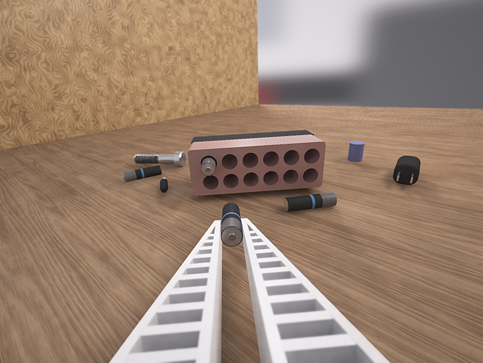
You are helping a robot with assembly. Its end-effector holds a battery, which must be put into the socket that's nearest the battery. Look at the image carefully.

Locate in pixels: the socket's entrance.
(230, 181)
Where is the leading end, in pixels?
(231, 210)
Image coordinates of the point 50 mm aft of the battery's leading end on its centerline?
(231, 236)
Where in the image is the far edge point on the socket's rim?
(231, 188)
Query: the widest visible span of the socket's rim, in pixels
16 px
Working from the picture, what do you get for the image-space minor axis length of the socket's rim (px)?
14 px
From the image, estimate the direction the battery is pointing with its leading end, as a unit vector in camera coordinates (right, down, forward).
[-0.03, -0.21, 0.98]
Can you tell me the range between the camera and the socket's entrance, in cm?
26.3 cm
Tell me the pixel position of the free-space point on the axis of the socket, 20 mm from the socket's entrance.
(231, 188)
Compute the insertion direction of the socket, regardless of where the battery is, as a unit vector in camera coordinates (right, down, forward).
[-0.06, -0.38, 0.92]
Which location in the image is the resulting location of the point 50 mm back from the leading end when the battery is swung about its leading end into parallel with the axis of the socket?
(233, 249)
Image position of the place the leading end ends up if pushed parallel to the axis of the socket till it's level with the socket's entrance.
(228, 180)
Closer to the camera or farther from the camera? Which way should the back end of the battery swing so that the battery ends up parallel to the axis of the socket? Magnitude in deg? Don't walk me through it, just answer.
Farther, 10°
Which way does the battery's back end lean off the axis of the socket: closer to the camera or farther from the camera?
Closer
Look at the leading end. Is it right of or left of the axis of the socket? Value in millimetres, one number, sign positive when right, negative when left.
-2.4
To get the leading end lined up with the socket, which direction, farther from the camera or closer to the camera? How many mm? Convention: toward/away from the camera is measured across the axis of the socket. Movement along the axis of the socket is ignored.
Farther, 0.7 mm
